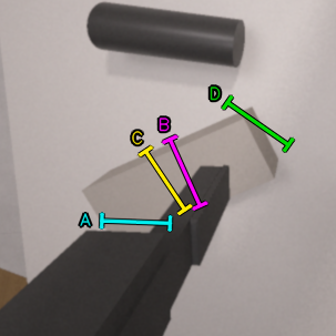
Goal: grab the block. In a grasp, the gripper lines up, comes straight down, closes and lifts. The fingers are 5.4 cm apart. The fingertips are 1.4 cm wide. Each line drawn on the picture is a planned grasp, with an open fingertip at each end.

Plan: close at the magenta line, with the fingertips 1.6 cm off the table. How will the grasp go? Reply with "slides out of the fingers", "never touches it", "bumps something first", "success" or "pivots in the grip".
success
